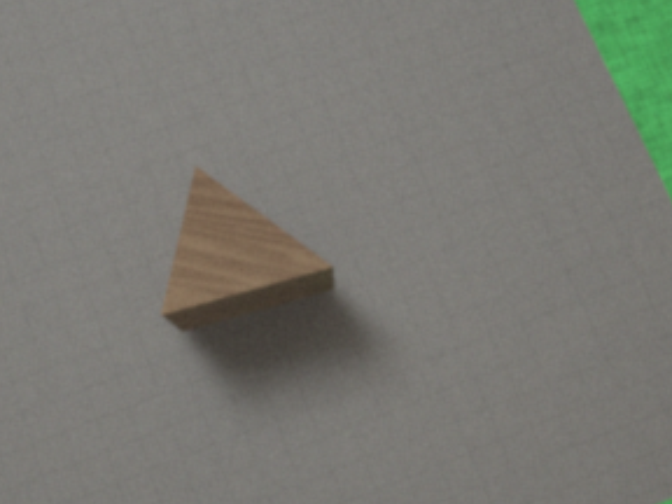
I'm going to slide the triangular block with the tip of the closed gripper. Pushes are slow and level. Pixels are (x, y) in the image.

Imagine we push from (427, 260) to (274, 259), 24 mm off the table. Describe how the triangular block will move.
It slides, and turns clockwise by about 25° (seen from above).
